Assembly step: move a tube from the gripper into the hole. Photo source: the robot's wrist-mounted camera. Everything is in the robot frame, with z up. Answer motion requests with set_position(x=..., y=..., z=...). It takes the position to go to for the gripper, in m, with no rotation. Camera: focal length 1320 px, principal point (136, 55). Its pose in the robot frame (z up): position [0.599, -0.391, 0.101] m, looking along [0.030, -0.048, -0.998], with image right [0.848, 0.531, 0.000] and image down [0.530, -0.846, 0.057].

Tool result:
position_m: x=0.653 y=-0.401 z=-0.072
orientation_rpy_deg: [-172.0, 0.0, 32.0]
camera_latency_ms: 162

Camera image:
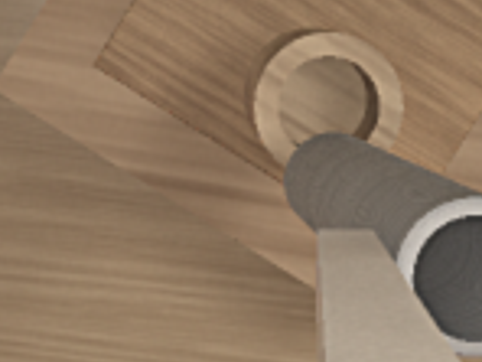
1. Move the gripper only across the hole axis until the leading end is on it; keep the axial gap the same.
set_position(x=0.646, y=-0.389, z=-0.072)
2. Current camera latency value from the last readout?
162 ms
